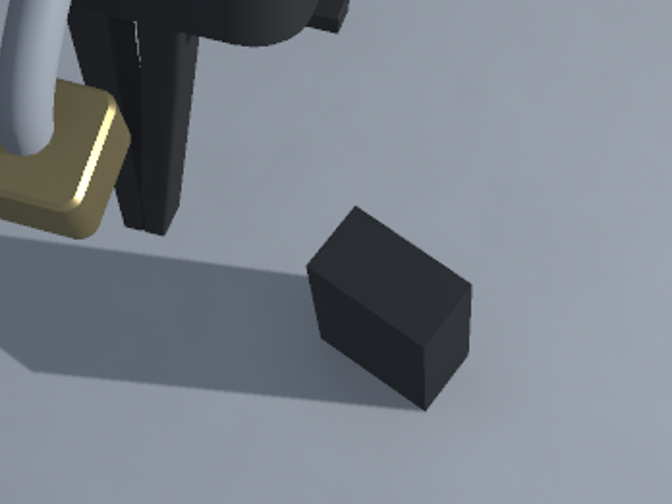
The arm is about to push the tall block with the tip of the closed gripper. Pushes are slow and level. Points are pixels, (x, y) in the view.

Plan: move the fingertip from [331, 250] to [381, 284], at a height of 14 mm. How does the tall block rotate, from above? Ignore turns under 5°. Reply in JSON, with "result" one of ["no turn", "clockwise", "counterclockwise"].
{"result": "clockwise"}
